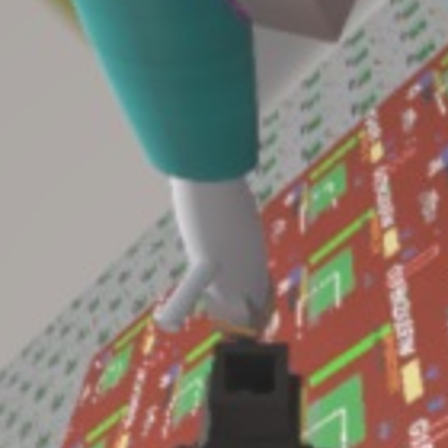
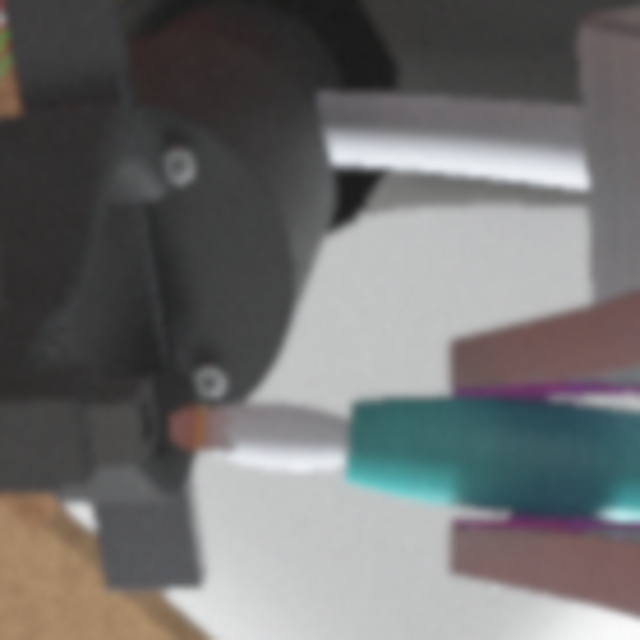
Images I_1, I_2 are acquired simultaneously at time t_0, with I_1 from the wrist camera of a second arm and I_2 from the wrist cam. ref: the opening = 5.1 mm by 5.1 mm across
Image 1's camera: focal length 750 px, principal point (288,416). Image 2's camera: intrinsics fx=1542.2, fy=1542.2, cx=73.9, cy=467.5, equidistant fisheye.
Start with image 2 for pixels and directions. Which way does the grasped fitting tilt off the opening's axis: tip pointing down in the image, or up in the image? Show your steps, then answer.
Tip at (172,426)
50 mm back along its center line: (607,464)
If it were straight, that would be at (611,404)
The difference has a component of 59.7 px down in the image
At about 9.0 px/mm, that's 59.7 / 9.0 = 6.6 mm
Its rear end leans asin(6.6 / 50) = 8° that way, so its tip points up in the image
So: Up
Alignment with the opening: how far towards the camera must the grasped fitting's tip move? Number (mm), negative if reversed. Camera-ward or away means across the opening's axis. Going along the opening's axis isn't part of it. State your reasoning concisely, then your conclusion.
Image 2: tip at (172,426), opening at (146,420)
Image 1: tip at (249,333), opening at (250,371)
Let g be the gap along the axis, d the offset away from image 2's camera, and s the offset downward in image 2
s ≈ 0.9 mm
In image 2 it looks 2.9 mm out along the axis: 0.97 g + 0.24 d = 2.9
In image 1 it looks 3.7 mm out along the axis: 0.62 g - 0.68 d + 0.38 s = 3.7
Solving: g = 3.4 mm, d = -1.8 mm
So: -1.8
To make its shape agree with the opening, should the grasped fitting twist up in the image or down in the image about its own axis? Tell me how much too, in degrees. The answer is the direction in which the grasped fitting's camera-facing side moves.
23 deg down
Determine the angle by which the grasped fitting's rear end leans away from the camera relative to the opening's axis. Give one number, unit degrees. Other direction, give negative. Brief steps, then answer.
If it were straight, the grasped fitting would be seen about 77° from end-on
It's seen about 81° from end-on
Its rear end leans 81 - 77 = 4° farther from the camera, so its tip points closer to the camera
So: 4
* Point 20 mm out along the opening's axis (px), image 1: (241,213)
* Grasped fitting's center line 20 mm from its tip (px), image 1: (203,161)
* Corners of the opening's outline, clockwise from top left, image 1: (226,351), (276,352), (274,392), (223,391)
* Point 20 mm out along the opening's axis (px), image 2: (316,411)
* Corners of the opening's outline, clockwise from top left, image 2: (147,391), (153,430), (145,449), (139,409)
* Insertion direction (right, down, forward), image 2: [-0.96, 0.04, 0.28]
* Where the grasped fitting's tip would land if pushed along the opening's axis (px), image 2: (143,427)
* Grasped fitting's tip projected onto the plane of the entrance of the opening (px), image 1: (250,356)
